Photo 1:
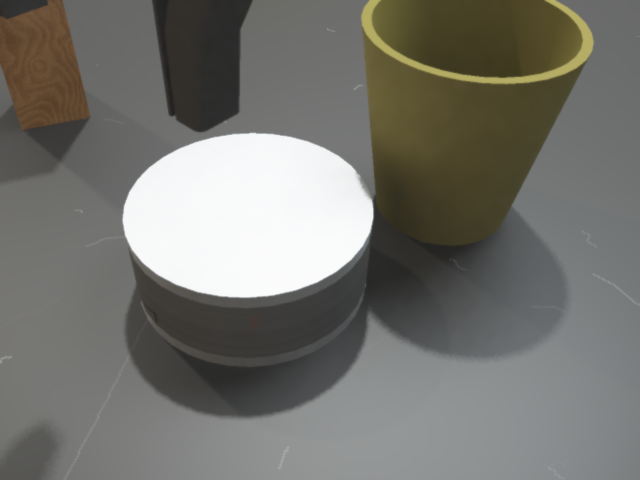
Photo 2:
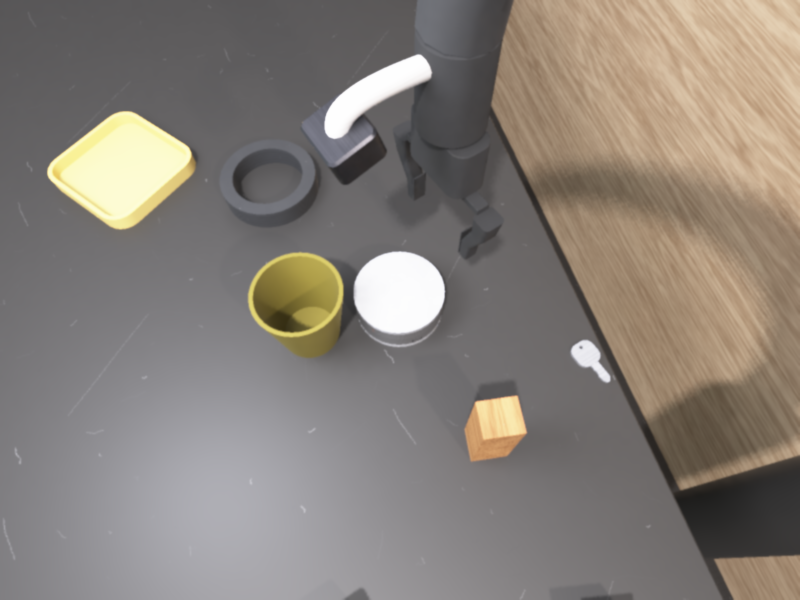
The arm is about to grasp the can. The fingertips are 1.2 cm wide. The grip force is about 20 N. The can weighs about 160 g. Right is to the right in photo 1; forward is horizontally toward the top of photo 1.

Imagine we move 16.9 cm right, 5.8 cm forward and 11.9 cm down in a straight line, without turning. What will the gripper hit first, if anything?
The cup
